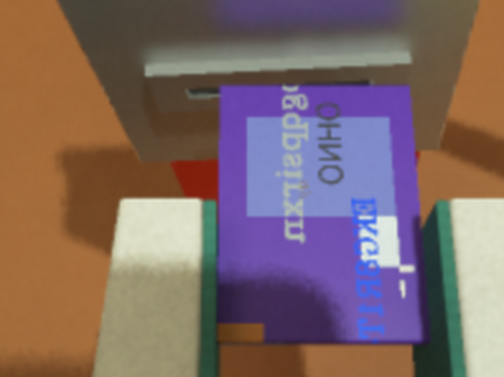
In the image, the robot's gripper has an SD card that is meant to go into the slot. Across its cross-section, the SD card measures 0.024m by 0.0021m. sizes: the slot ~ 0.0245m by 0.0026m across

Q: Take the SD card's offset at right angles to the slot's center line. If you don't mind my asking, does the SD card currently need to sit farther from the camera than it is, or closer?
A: farther

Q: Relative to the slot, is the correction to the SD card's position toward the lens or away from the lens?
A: Away from the lens

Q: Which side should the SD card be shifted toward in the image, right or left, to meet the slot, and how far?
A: Left, 4.6 mm

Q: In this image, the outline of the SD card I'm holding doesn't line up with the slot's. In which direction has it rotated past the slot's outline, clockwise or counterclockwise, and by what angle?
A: Clockwise, 5°.

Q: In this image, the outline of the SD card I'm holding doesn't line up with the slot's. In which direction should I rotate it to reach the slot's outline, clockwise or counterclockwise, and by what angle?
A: Counterclockwise, 5°.

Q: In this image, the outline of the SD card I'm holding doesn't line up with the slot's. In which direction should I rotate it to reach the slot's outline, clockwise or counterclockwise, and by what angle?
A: Counterclockwise, 5°.
